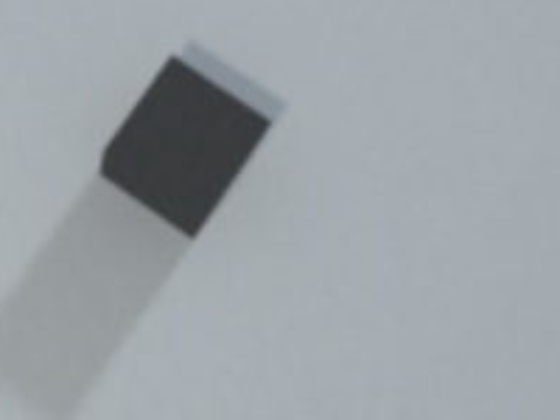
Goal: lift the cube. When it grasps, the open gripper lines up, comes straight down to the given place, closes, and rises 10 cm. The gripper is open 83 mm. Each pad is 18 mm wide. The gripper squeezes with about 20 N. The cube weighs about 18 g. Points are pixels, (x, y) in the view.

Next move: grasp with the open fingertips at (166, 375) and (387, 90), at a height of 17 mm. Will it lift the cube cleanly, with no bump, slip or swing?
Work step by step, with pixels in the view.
Way in: clear.
Between the pads: nothing. They close 5 mm to the side of it.
Answer: No
